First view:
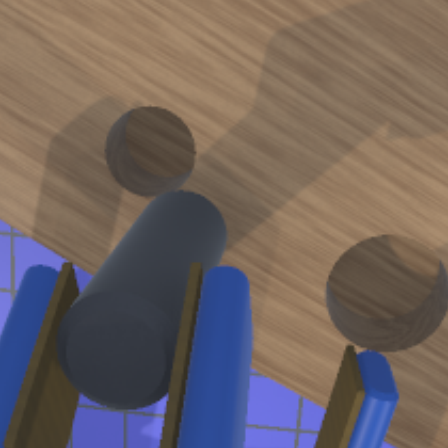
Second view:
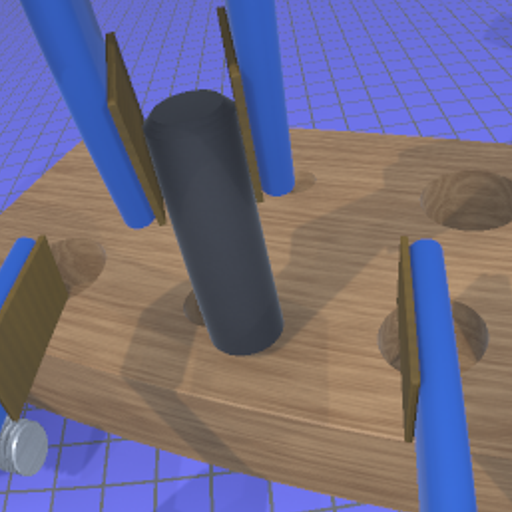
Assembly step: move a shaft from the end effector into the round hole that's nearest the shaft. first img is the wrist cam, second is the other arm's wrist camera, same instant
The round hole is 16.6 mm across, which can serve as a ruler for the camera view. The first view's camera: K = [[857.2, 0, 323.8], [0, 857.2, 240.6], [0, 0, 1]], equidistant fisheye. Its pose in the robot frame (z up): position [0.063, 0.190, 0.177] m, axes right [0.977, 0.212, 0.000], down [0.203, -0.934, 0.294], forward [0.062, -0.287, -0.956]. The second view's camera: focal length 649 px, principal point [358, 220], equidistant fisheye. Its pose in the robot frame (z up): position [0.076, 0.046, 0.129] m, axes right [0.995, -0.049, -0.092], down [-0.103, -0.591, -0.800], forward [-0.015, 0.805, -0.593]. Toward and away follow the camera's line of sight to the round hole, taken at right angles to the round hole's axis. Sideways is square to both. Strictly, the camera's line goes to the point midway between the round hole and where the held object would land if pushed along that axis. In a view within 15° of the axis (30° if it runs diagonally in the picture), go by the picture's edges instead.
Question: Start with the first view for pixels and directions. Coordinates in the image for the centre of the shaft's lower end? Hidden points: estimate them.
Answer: [183, 231]
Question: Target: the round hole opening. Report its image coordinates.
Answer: [149, 152]
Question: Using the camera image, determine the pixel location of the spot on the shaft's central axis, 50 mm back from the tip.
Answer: [122, 344]
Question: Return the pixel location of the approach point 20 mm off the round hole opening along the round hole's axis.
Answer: [124, 177]
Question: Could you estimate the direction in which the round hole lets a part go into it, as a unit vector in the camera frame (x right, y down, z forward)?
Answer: [0.00, -0.29, 0.96]
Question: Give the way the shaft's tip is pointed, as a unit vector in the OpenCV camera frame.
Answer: [0.00, -0.29, 0.96]
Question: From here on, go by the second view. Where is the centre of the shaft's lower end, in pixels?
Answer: [248, 333]
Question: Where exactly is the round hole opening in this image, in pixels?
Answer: [217, 301]
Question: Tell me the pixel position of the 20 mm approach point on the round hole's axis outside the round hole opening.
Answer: [196, 233]
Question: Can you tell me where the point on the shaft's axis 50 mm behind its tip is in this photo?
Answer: [191, 127]
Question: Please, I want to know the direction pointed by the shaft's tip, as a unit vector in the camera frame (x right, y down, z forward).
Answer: [0.09, 0.80, 0.59]
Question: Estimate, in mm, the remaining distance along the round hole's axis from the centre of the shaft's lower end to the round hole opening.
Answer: 1.5 mm
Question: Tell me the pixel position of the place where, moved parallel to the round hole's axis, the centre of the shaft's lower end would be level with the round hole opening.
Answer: [249, 338]
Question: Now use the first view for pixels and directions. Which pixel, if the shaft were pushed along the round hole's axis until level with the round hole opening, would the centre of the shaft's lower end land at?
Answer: [185, 229]
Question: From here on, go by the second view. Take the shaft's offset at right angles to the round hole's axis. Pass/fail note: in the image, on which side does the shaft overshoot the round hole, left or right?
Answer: Right
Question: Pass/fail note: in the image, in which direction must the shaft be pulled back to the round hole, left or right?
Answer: Left
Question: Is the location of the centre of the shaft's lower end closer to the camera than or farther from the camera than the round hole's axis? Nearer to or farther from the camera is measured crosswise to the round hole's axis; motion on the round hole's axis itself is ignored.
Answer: Closer
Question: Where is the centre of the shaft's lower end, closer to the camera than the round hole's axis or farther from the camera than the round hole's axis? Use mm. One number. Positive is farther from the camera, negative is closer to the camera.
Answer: -14.7
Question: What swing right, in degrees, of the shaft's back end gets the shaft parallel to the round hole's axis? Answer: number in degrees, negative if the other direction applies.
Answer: 0
